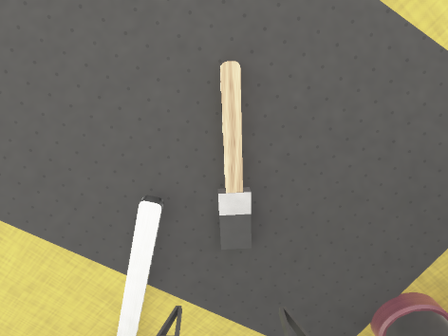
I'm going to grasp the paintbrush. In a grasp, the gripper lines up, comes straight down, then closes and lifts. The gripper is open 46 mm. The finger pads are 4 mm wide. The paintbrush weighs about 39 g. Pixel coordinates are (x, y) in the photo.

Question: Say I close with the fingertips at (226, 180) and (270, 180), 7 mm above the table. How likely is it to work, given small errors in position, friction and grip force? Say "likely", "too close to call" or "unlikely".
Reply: too close to call
